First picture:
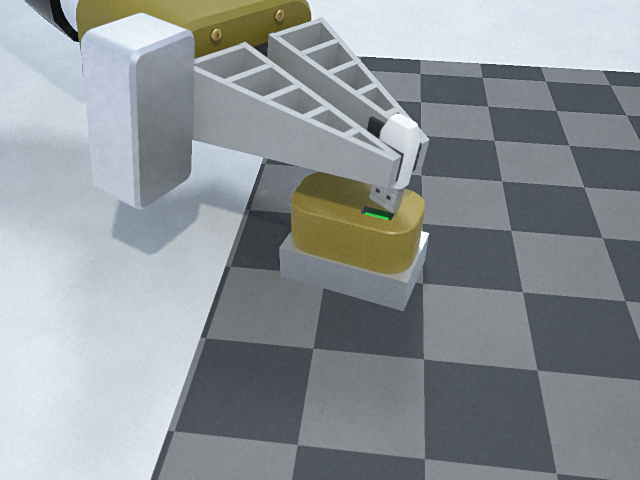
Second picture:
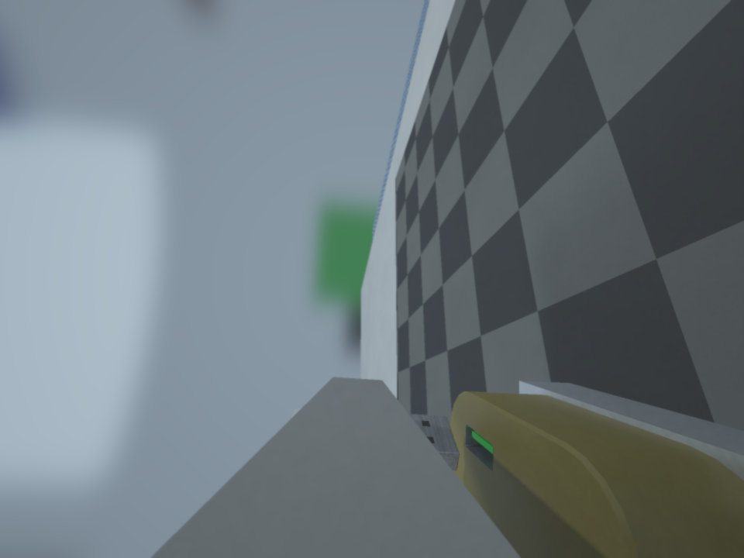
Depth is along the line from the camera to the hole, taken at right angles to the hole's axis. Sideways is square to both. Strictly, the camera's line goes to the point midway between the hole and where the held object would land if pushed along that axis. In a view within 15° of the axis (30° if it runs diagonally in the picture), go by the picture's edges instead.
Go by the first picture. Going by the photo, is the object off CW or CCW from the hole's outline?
It's off 21° CW.
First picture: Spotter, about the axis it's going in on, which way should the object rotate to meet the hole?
Counterclockwise
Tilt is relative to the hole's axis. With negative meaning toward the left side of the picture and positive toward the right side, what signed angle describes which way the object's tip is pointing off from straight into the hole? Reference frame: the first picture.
-7°
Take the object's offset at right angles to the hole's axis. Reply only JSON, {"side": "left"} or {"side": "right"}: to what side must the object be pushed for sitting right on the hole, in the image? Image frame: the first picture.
{"side": "left"}
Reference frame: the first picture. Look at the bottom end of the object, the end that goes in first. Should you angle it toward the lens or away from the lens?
toward
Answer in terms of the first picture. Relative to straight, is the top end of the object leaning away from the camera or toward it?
It leans 2 degrees toward the camera.
